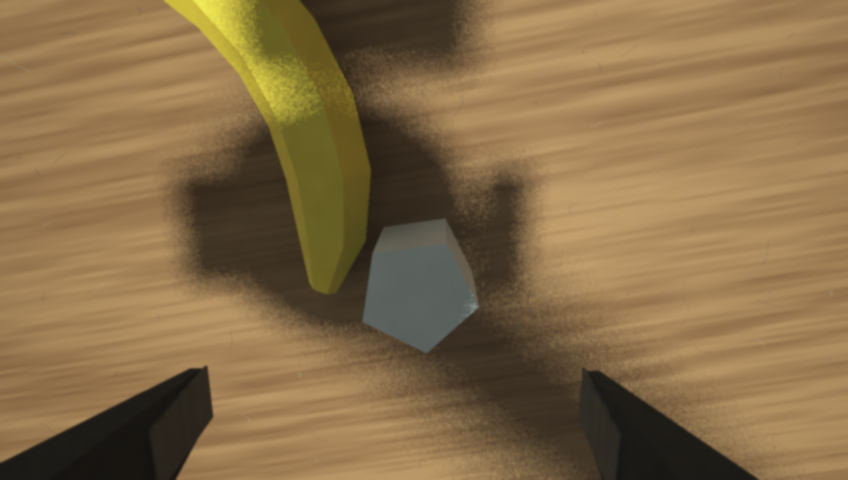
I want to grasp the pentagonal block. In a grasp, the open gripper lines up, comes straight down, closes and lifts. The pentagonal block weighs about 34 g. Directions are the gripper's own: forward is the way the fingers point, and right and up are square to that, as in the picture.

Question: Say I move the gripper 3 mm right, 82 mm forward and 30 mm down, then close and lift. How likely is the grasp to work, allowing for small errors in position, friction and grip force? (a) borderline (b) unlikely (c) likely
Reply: b

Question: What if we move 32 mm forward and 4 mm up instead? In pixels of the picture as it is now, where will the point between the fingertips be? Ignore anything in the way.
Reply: (402, 321)

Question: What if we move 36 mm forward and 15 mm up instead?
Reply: (402, 279)

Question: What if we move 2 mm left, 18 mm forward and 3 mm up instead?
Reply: (391, 345)

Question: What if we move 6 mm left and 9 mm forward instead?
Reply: (372, 373)
